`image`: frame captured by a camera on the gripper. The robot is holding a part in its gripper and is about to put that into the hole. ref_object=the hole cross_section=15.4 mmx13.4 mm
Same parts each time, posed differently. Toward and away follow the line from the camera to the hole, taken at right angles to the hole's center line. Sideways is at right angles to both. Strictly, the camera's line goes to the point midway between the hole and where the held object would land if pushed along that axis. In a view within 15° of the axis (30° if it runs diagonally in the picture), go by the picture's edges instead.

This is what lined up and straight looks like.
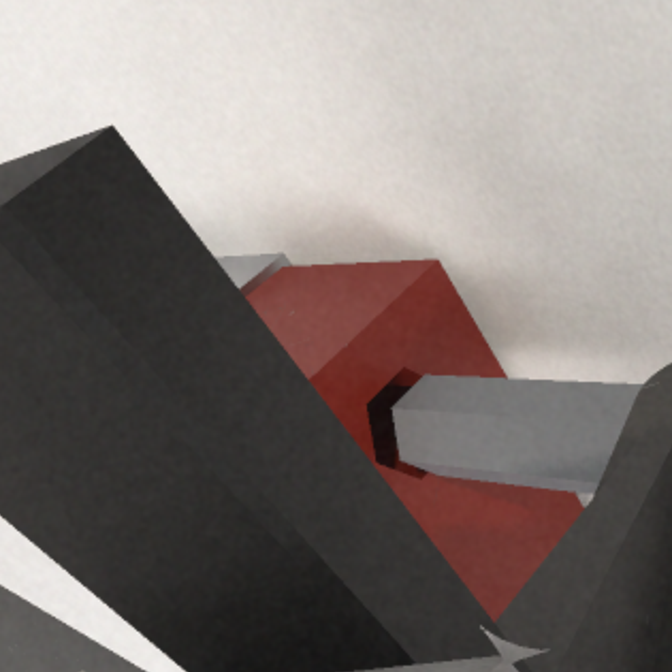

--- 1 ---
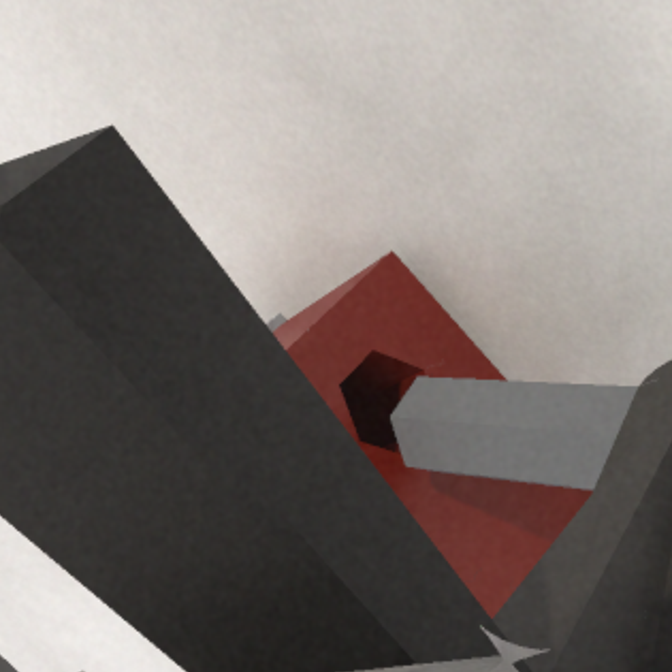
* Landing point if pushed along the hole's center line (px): (402, 436)

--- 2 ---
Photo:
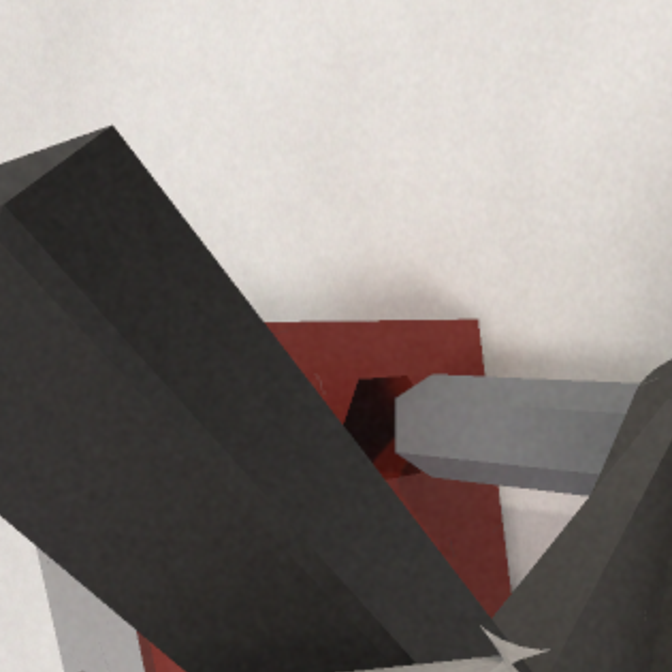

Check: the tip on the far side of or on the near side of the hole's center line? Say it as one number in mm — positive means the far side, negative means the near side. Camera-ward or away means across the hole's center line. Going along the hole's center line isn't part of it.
+2.6
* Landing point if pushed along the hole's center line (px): (406, 426)

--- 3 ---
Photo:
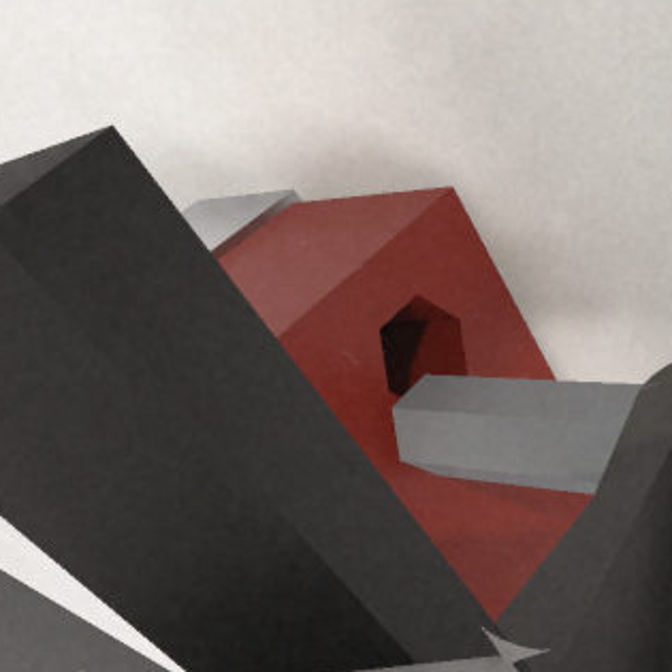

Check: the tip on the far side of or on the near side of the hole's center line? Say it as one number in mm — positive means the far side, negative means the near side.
+0.1
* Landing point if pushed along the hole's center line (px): (425, 425)
